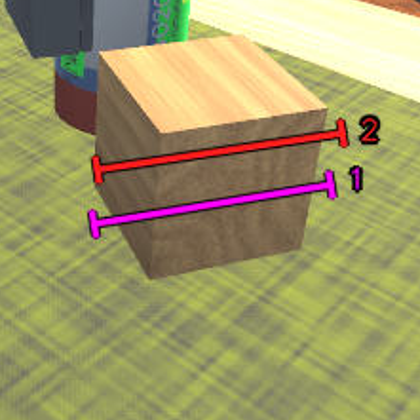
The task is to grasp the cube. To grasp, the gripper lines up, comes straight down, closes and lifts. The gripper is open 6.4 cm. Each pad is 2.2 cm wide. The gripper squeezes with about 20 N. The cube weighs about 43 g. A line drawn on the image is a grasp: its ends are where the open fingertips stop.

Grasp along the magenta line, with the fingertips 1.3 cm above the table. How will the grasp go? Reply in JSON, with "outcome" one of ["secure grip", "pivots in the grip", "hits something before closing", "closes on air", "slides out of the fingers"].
{"outcome": "secure grip"}
